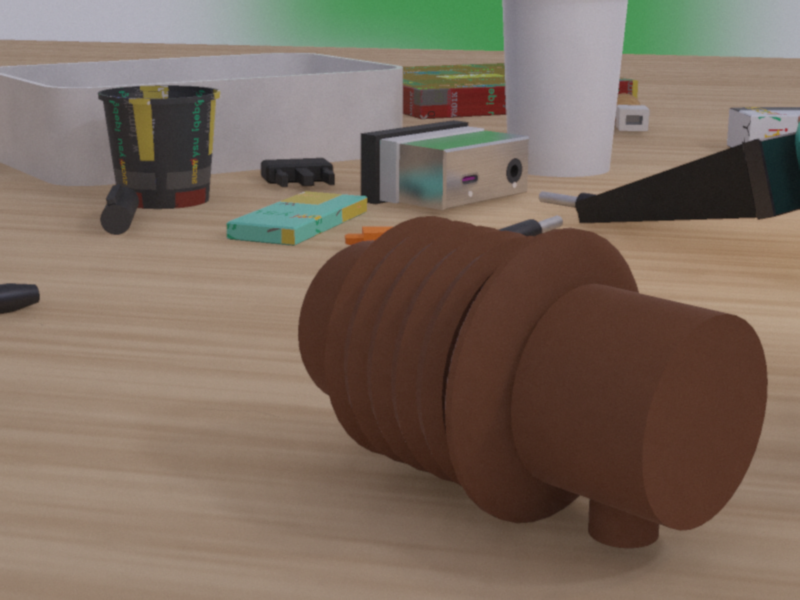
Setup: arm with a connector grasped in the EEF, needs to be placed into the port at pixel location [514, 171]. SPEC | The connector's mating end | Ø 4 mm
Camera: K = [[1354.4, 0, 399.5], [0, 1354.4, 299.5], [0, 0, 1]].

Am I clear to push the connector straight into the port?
Not yet. Move the connector 7.6 mm toward the top of the picture and 4.8 mm to the far side. Then push it straight in.

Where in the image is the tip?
x=540, y=196

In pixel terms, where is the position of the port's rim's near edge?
x=510, y=170

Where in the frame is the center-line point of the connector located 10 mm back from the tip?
x=563, y=200

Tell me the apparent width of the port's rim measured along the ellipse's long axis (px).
13

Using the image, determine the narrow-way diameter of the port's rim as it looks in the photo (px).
8

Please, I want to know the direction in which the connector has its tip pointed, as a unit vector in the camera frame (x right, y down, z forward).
[-0.72, -0.18, 0.67]

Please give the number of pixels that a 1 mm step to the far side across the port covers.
1.7

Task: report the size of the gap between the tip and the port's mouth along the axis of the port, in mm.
17.5

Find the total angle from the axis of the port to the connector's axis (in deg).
0
